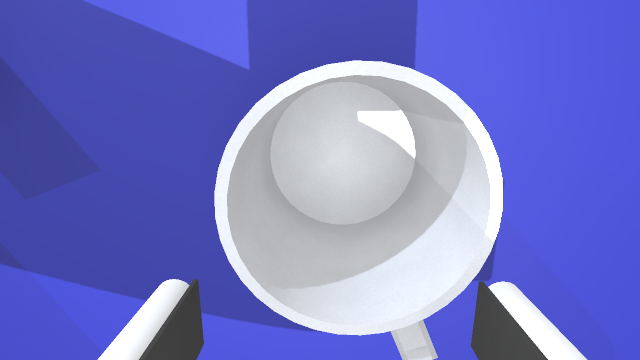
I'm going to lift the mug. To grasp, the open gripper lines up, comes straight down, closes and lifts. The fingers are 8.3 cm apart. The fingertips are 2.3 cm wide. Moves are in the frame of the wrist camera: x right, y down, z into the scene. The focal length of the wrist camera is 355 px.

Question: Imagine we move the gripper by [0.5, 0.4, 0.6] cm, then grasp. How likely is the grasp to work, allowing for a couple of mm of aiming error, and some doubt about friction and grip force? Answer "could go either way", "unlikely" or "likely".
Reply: unlikely
